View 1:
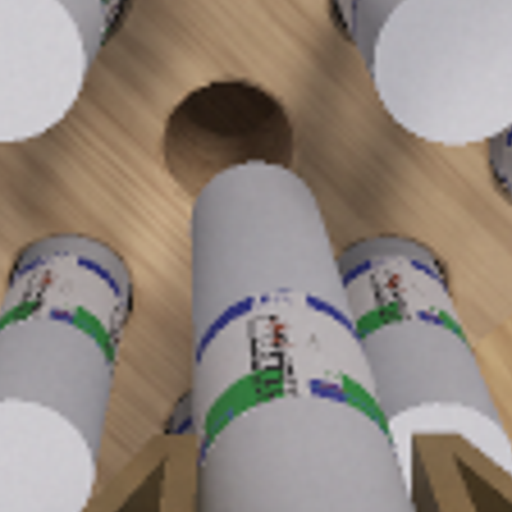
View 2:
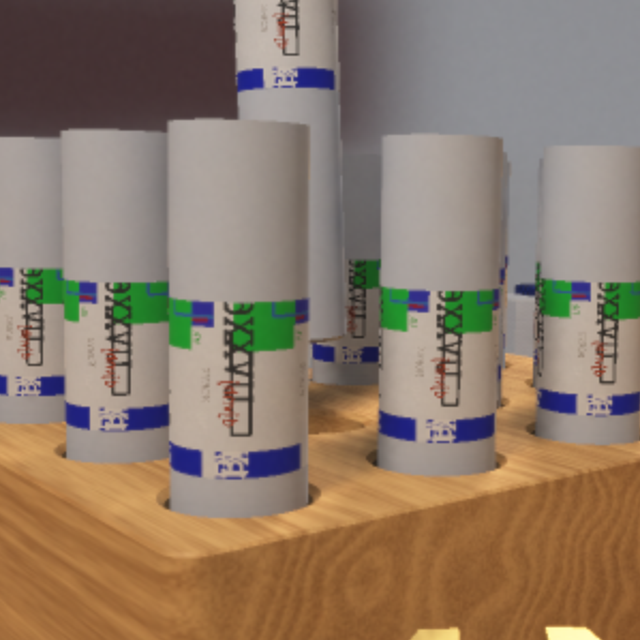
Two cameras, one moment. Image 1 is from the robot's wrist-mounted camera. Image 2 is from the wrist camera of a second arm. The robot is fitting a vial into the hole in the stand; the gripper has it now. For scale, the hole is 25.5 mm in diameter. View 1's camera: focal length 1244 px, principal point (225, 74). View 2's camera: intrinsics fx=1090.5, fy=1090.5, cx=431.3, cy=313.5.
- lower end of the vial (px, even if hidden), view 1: (255, 222)
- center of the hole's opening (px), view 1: (228, 147)
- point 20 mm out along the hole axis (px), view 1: (228, 180)
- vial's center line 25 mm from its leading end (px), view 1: (264, 277)
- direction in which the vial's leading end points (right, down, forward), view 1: [-0.04, -0.24, 0.97]
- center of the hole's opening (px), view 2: (310, 421)
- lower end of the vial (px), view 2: (297, 338)
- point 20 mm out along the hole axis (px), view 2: (310, 334)
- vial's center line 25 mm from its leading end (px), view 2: (293, 232)
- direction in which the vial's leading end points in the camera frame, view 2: [0.02, 0.99, 0.10]
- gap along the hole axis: 18 mm
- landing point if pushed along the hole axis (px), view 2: (296, 412)
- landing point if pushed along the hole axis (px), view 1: (253, 190)
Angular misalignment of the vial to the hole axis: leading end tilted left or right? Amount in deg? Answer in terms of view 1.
left, 2°
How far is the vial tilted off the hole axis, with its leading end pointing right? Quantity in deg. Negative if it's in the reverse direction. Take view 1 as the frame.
-2
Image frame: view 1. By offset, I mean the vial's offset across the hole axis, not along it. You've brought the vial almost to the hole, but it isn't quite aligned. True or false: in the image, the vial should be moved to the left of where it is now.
True
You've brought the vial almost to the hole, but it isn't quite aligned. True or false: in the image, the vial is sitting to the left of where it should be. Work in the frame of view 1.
False
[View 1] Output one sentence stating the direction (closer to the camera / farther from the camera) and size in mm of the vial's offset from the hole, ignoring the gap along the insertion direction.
The vial is 9 mm farther from the camera.
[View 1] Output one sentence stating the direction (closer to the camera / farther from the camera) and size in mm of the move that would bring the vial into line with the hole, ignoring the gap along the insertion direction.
Move it 9 mm closer to the camera.
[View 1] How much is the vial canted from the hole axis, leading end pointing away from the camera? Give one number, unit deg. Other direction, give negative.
0
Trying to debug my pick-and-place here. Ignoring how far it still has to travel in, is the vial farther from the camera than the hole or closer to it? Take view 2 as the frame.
Farther
